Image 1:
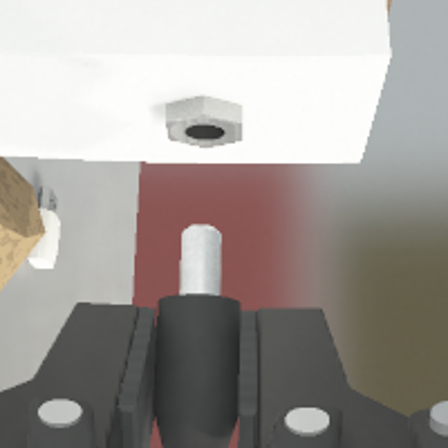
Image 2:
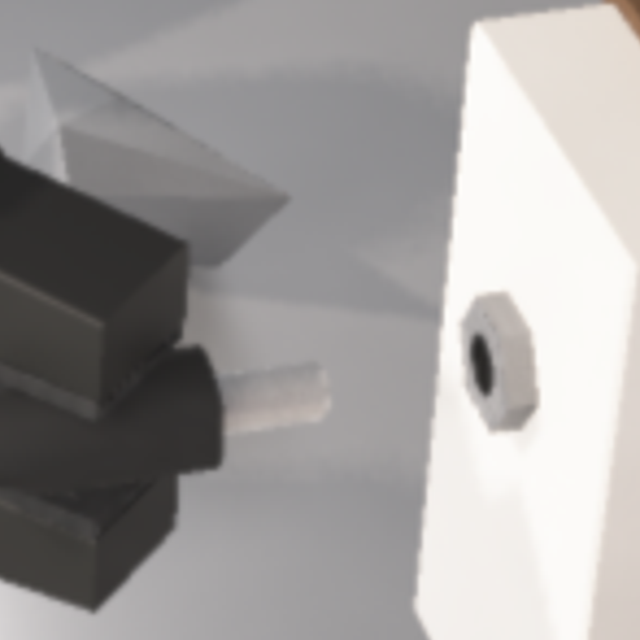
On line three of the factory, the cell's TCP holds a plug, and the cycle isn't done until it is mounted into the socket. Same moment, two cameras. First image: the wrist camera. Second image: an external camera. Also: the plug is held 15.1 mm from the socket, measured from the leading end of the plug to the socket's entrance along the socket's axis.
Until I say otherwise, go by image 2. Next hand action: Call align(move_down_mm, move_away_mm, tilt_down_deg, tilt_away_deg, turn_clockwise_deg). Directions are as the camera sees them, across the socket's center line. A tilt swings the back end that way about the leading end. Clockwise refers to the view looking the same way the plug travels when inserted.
align(0.0, 0.0, 0, 0, 0)
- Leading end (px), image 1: (201,228)
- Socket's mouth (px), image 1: (204,132)
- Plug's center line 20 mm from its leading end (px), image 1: (197,366)
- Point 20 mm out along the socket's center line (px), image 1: (200,261)
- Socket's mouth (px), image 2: (482,364)
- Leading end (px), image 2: (324,389)
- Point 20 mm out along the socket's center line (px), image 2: (271,396)
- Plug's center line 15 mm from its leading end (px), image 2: (163,413)
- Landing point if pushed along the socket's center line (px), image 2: (482,365)
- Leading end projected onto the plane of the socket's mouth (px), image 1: (204,132)
